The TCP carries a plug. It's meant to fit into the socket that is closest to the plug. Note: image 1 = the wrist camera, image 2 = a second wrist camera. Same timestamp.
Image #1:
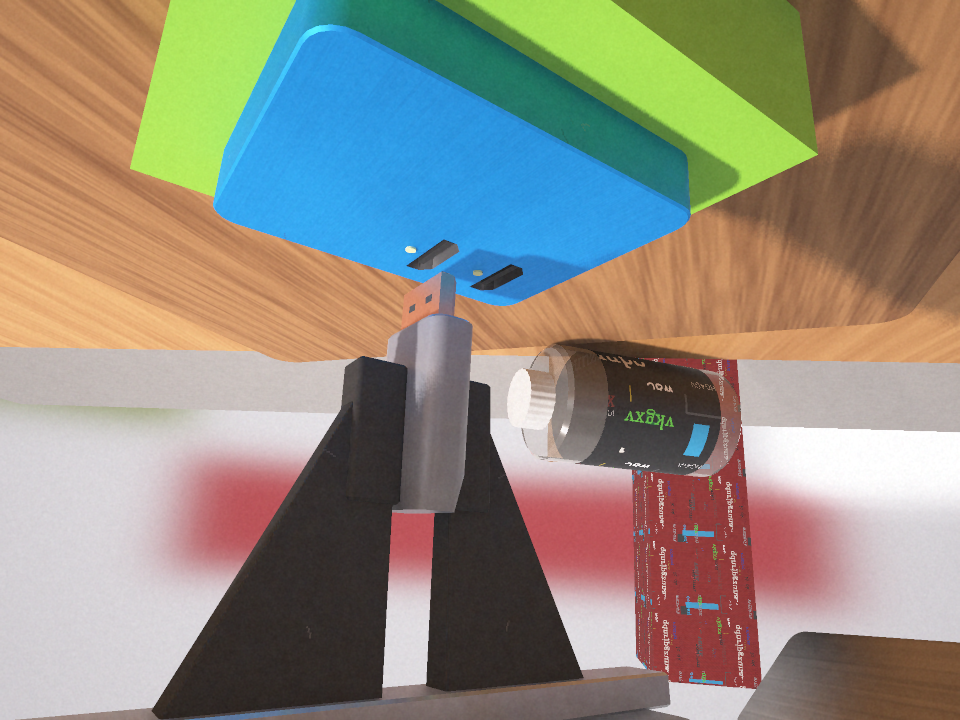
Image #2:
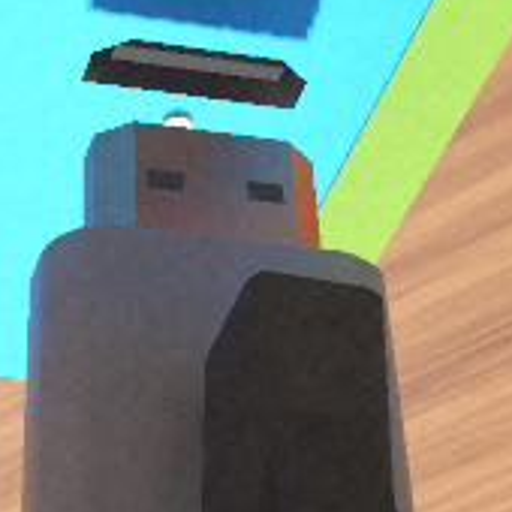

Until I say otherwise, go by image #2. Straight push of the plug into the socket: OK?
Yes. It's lined up and straight, so push it straight in.
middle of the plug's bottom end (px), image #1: (432, 285)
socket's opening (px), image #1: (434, 257)
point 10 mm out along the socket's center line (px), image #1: (430, 305)
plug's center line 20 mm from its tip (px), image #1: (424, 388)
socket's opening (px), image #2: (198, 72)
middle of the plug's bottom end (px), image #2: (202, 150)
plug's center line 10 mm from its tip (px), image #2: (209, 291)
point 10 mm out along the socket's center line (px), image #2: (205, 203)
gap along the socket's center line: 6.0 mm
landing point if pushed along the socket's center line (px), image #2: (198, 72)
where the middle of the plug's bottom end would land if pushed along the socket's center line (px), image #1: (434, 257)
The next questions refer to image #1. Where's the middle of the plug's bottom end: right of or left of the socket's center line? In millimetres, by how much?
0.0 mm
